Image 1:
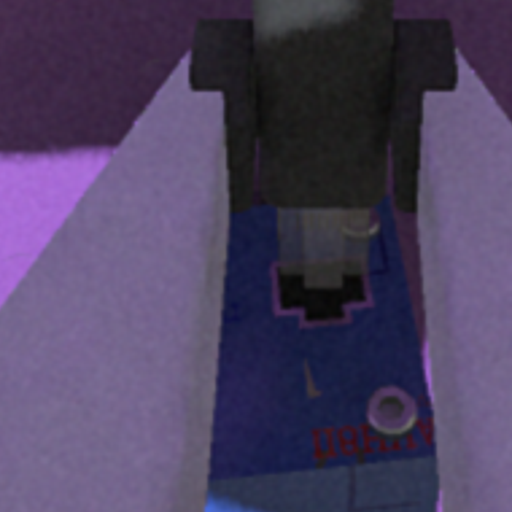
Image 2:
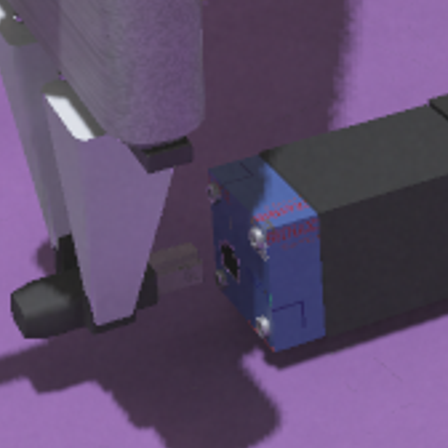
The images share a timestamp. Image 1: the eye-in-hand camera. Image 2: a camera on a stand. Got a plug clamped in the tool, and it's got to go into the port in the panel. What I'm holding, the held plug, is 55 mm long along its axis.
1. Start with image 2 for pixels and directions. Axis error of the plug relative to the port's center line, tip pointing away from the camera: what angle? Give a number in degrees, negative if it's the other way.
0
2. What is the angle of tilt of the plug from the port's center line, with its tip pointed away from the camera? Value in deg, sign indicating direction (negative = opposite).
0
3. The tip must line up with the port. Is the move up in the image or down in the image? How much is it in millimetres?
down, 3.0 mm
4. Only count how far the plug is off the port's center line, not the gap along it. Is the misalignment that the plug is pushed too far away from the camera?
No
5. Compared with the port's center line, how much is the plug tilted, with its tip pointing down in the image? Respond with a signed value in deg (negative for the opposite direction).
0
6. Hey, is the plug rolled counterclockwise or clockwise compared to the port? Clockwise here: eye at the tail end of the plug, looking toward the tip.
clockwise
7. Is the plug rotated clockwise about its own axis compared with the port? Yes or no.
yes
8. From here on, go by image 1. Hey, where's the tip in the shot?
(323, 253)
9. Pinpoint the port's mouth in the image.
(320, 284)
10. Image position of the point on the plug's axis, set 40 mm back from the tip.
(323, 19)
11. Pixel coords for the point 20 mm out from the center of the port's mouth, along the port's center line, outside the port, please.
(320, 184)
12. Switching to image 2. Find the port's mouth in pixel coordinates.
(230, 262)
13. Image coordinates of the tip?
(195, 261)
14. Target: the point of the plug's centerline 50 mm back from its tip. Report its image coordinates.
(34, 311)
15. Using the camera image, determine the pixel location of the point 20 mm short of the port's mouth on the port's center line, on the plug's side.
(168, 281)
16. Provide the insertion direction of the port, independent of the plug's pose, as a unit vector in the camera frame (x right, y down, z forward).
[0.88, -0.19, 0.44]
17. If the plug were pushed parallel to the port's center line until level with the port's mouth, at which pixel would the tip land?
(229, 251)
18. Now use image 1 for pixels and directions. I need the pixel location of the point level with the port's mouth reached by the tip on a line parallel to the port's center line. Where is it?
(323, 306)
